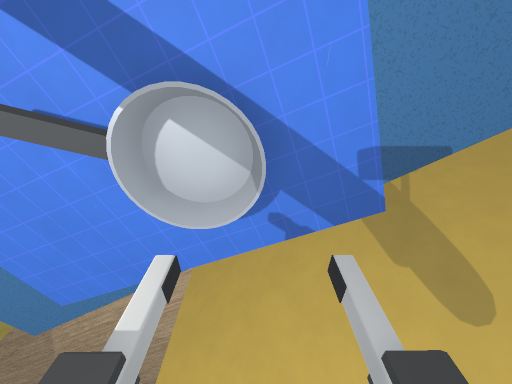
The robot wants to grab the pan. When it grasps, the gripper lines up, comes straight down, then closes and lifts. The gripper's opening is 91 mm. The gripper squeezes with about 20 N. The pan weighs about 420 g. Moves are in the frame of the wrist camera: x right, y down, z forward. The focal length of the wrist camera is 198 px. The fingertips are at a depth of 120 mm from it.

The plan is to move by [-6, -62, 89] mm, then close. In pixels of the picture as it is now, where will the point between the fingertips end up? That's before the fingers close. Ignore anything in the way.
[249, 174]

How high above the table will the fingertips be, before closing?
10 mm

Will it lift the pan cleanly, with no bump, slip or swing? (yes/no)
no
